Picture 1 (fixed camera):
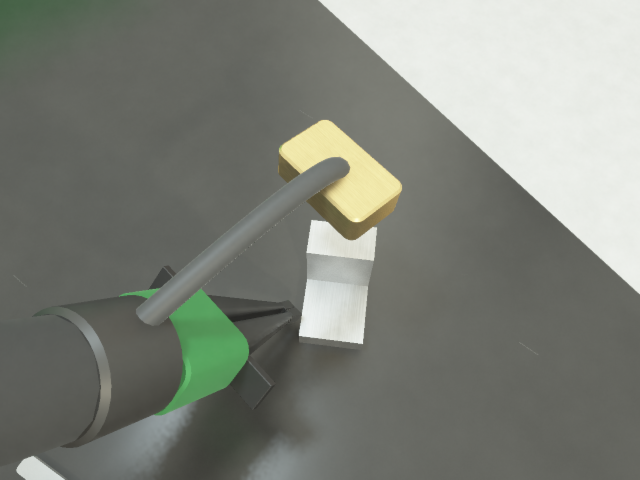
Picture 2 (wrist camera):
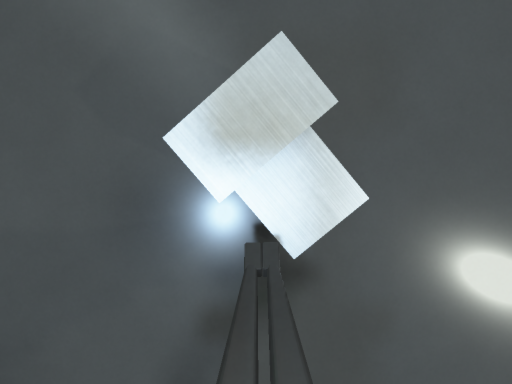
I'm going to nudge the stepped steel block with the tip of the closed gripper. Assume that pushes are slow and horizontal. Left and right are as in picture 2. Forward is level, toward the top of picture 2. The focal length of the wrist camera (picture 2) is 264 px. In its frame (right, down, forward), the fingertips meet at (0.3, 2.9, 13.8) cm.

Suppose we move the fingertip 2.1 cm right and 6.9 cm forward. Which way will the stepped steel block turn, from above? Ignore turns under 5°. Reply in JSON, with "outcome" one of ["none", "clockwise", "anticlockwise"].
{"outcome": "anticlockwise"}

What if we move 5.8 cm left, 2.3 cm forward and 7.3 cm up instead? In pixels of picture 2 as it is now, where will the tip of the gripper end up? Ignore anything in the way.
(26, 245)

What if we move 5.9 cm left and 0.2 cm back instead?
(149, 250)

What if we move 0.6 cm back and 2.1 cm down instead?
(261, 245)
